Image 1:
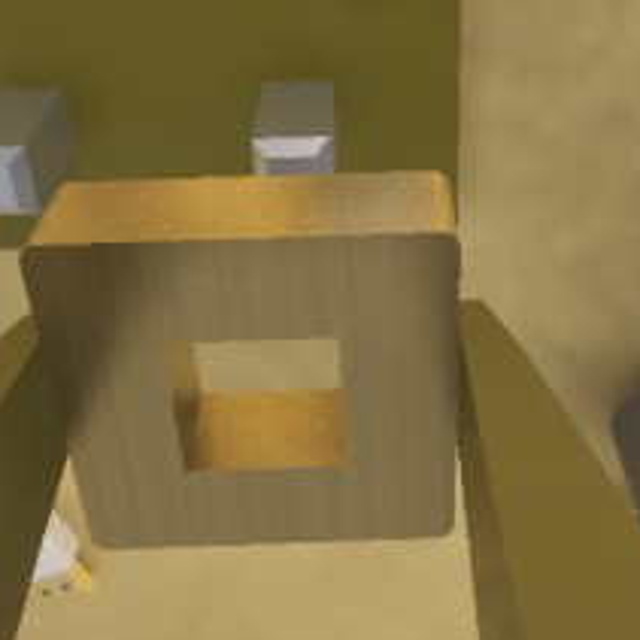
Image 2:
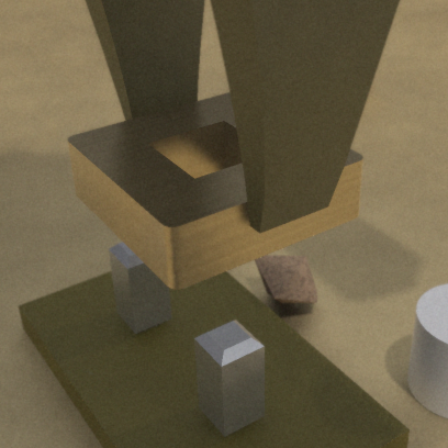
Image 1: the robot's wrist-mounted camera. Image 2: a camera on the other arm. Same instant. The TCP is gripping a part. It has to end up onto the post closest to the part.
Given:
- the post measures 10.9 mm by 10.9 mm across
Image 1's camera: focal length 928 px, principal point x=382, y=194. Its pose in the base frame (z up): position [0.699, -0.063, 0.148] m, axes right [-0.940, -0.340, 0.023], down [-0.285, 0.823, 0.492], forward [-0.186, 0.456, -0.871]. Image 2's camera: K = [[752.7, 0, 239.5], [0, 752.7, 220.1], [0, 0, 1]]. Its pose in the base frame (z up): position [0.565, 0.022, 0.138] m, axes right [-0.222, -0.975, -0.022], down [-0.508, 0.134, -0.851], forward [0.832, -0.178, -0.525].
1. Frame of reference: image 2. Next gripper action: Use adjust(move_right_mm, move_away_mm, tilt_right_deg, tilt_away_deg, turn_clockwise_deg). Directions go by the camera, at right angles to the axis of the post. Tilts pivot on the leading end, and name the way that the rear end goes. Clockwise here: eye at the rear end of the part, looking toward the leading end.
adjust(2.0, 0.3, 0, 0, 0)
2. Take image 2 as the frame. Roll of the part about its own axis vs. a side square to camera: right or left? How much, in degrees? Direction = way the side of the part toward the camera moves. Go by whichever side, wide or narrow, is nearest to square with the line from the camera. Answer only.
right, 31°
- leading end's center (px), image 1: x=268, y=333
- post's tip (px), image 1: x=292, y=178
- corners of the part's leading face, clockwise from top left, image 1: x=52, y=181, x=449, y=168, x=445, y=457, x=117, y=469
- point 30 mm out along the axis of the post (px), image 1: x=275, y=305
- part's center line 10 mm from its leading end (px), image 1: x=260, y=394
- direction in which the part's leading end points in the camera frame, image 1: [-0.02, -0.49, 0.87]
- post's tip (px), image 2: x=228, y=335
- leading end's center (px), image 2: x=213, y=204
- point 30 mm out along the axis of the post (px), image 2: x=224, y=214
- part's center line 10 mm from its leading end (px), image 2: x=210, y=157
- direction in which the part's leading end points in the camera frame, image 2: [0.02, 0.85, 0.53]
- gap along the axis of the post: 32.6 mm
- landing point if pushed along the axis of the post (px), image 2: x=219, y=336
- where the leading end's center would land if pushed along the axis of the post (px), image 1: x=287, y=190
